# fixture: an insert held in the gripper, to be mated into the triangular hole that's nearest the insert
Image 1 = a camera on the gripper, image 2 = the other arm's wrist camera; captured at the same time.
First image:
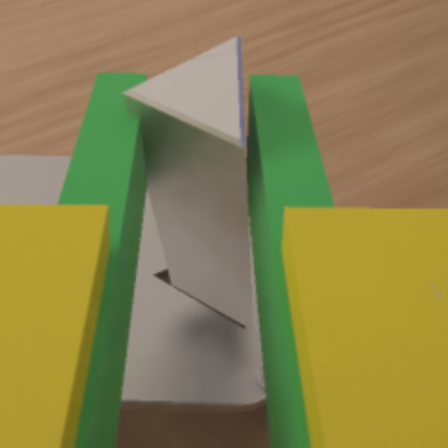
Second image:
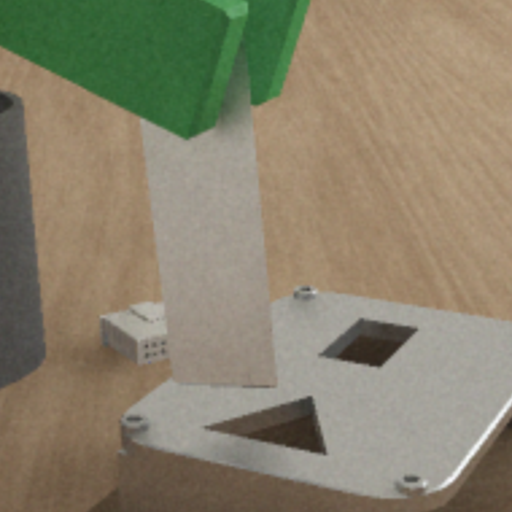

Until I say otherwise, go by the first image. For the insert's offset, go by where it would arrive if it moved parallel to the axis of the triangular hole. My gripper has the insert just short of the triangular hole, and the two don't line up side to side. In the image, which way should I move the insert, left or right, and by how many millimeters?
Left, 2.7 mm
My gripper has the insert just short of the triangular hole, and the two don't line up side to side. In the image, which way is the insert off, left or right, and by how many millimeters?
Right, 2.7 mm
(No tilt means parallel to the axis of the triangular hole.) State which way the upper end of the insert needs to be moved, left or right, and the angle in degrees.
Right, 4 degrees
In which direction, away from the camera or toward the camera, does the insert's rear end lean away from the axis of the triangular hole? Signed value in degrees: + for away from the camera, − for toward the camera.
-8
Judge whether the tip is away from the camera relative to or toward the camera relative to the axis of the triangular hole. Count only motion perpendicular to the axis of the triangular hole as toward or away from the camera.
toward
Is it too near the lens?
Yes
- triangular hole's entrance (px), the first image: x=213, y=276
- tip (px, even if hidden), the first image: x=225, y=284
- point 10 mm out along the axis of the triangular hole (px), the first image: x=214, y=254
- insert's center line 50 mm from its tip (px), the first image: x=212, y=177
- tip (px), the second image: x=239, y=378
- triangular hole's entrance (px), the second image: x=279, y=425
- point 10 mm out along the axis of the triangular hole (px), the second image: x=280, y=376
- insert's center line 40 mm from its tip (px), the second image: x=215, y=153
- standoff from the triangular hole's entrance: 9.2 mm
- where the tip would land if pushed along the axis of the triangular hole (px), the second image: x=240, y=423
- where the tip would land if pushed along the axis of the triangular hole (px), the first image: x=223, y=304
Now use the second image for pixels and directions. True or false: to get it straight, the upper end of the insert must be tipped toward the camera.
True
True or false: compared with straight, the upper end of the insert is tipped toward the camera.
False
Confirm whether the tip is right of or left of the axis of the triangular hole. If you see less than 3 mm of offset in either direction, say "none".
left
